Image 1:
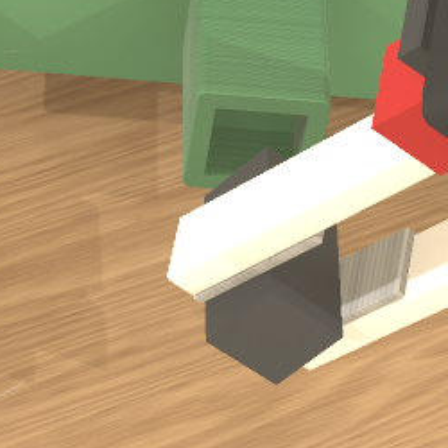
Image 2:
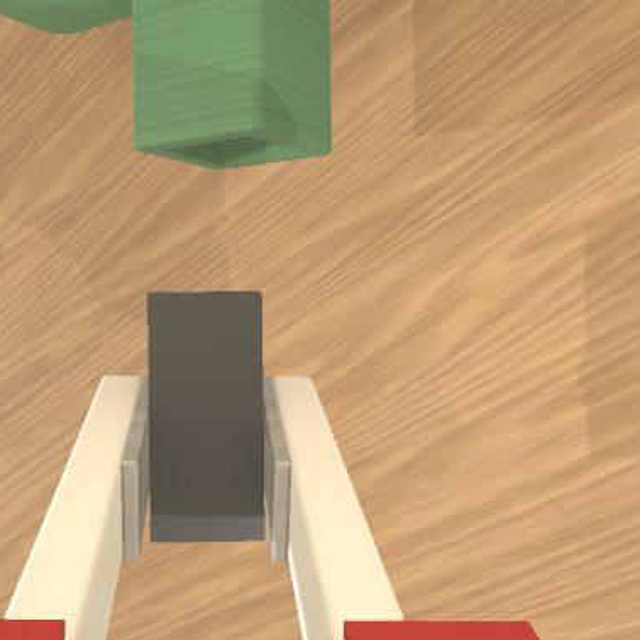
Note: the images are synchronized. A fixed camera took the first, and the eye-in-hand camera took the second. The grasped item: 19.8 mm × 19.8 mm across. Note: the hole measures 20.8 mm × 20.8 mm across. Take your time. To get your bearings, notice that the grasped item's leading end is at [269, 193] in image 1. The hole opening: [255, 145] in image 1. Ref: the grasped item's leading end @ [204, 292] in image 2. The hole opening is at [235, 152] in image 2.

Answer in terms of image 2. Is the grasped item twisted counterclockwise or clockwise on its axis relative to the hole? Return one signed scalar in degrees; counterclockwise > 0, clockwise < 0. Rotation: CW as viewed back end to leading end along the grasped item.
-35

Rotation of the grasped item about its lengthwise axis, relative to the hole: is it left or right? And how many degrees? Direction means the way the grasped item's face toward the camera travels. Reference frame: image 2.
right, 35°

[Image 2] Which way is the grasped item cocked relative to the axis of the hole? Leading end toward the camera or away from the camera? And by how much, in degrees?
0°

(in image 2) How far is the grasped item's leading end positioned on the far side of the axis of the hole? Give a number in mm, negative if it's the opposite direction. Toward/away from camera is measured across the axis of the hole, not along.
-11

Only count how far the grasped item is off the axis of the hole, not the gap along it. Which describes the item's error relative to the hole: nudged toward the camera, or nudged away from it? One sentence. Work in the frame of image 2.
It's nudged toward the camera.
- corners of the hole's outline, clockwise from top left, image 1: [215, 108], [308, 115], [295, 182], [204, 174]
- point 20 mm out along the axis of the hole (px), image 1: [257, 207]
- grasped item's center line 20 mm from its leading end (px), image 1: [271, 259]
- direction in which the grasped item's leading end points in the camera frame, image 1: [0.09, -0.69, 0.72]
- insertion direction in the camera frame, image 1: [0.09, -0.69, 0.72]
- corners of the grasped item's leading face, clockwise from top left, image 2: [147, 292], [261, 290], [254, 291], [155, 293]
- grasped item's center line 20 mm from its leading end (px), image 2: [206, 399]
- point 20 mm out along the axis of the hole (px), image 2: [236, 251]
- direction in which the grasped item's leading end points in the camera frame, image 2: [-0.01, -1.00, 0.01]
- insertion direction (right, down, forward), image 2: [-0.01, -1.00, 0.01]
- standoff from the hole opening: 28 mm
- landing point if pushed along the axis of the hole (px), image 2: [203, 141]
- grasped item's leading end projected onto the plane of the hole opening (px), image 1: [266, 106]

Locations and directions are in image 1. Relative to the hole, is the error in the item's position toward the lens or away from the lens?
Toward the lens

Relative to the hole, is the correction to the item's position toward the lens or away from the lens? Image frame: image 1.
Away from the lens
